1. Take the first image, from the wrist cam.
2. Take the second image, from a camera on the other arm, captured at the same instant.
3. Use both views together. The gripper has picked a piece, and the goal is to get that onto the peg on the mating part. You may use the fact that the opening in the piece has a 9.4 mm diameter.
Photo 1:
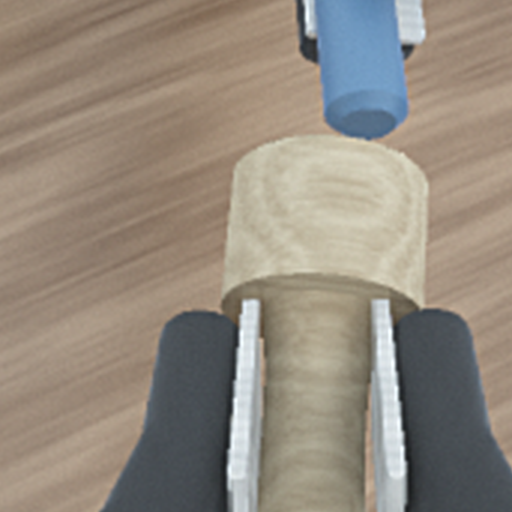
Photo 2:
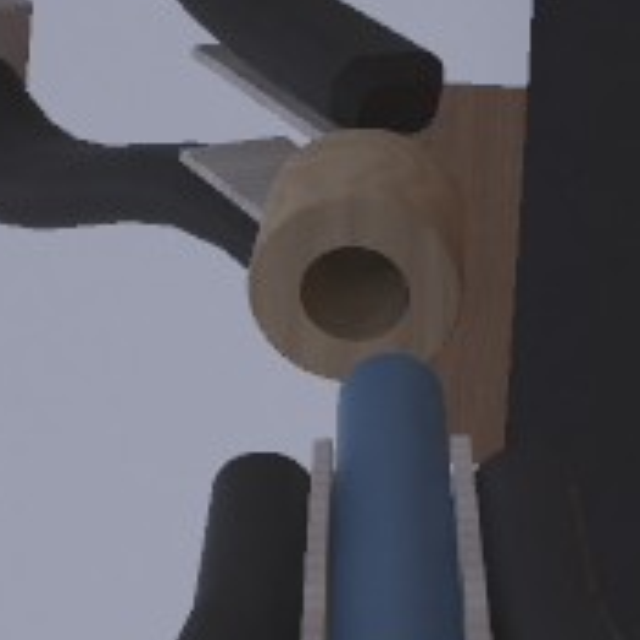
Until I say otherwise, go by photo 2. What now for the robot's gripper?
Swing the piece's rear end 4 degrees to the left and 7 degrees further from the camera, pivoting on its leading end. Shift the piece 3 mm to the right and 5 mm further from the camera. Then slide it straight on.
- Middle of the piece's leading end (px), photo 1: (330, 181)
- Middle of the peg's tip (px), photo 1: (367, 124)
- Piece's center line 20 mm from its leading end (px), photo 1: (317, 379)
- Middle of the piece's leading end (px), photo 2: (354, 294)
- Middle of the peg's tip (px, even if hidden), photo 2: (390, 393)
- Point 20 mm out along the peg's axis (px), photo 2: (388, 294)
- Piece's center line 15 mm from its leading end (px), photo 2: (367, 212)
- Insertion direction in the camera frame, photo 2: [0.00, 0.54, -0.84]
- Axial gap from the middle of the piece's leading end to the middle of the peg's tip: 9 mm
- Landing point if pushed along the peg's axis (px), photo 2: (353, 337)
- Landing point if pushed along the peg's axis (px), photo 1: (324, 106)
